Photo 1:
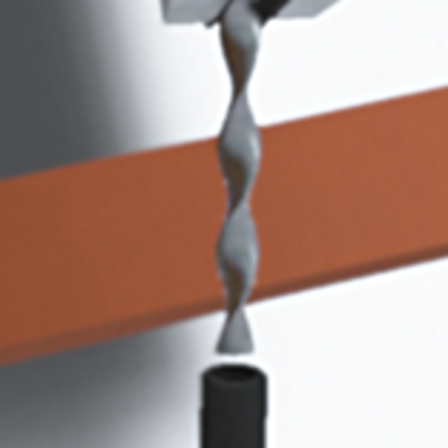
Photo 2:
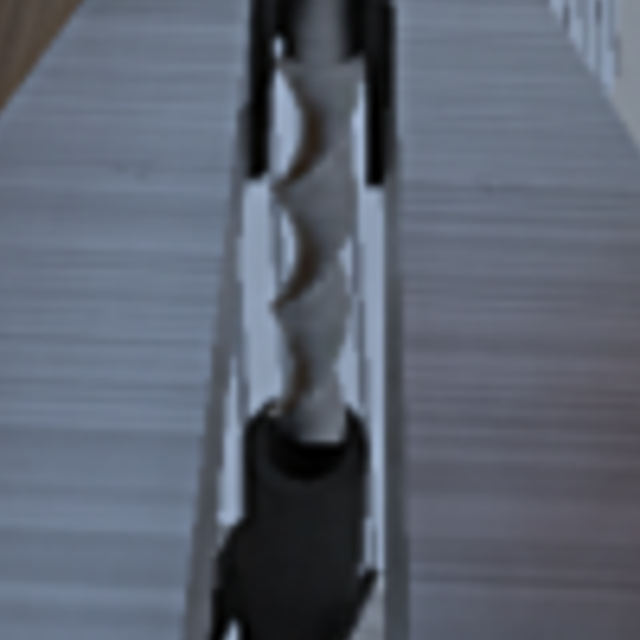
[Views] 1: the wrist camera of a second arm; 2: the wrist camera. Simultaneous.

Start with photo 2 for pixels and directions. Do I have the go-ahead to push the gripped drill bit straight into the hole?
Yes. It's lined up and straight, so slide it straight in.
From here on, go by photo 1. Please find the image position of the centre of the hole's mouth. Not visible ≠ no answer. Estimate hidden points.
(234, 373)
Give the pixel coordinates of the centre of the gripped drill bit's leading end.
(234, 353)
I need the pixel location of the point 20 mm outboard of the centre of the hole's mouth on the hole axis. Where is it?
(238, 181)
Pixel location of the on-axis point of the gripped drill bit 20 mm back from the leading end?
(238, 158)
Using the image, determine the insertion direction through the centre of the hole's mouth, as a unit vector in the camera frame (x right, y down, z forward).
[-0.01, 0.92, 0.40]
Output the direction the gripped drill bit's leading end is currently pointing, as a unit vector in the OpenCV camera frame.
[-0.01, 0.92, 0.40]
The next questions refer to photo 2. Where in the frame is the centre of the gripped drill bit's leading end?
(305, 425)
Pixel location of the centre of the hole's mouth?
(305, 444)
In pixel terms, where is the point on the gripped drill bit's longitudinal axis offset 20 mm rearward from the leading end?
(313, 218)
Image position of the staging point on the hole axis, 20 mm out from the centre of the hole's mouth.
(314, 240)
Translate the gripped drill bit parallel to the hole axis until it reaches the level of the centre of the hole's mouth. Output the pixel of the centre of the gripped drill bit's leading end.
(304, 446)
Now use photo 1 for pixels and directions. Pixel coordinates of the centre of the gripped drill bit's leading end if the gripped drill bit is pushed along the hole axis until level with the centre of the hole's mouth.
(234, 373)
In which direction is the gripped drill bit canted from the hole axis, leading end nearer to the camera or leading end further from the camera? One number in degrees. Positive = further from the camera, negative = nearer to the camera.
0
